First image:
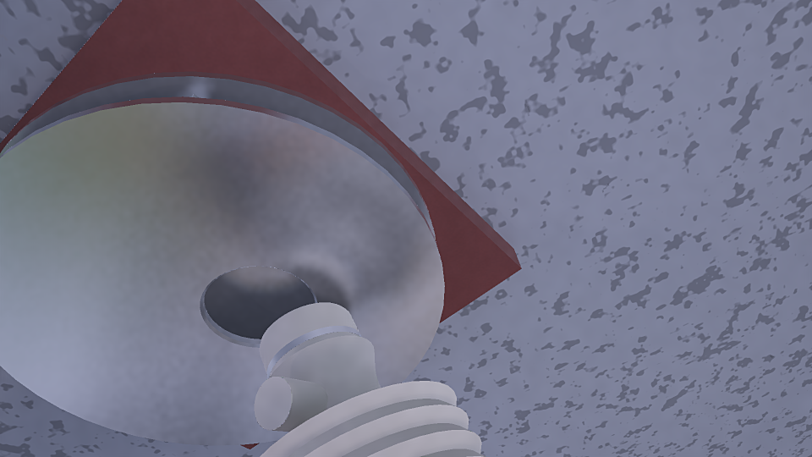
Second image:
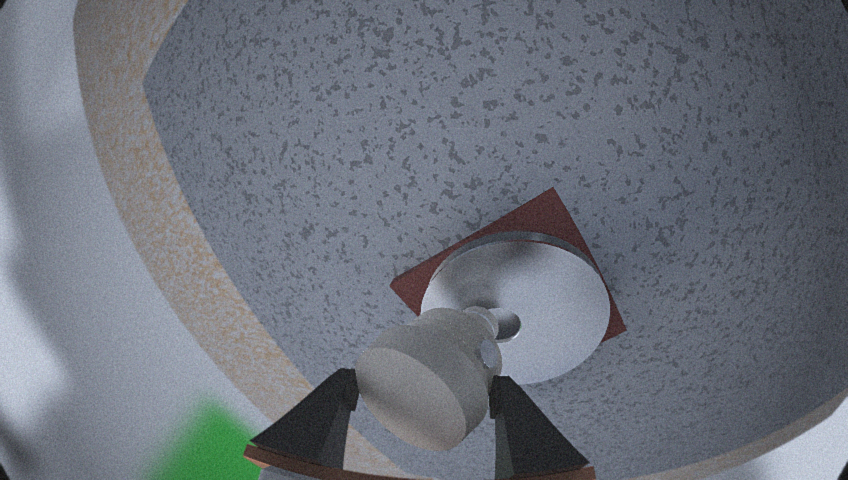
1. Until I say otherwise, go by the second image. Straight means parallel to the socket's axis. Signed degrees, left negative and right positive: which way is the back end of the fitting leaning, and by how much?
-18°

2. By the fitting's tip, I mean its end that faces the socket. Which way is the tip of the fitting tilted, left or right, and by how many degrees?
Right, 18 degrees

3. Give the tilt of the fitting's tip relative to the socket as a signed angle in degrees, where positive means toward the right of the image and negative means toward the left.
+18°

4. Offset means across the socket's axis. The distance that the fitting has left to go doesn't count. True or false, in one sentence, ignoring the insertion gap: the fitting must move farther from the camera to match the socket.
True, it must move farther from the camera.

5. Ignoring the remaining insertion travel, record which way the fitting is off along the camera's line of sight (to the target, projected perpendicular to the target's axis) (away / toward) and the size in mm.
Toward, 5.2 mm

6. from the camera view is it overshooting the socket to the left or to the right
to the left

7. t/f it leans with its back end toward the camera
true
